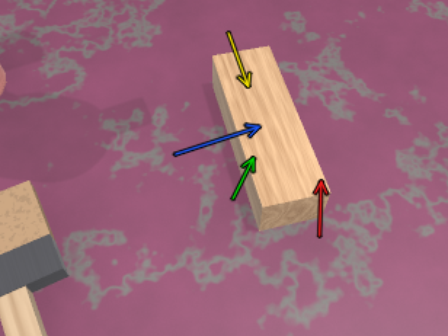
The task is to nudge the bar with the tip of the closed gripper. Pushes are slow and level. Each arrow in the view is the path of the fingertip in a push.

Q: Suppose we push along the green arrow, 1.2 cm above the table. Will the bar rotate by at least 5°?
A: Yes.
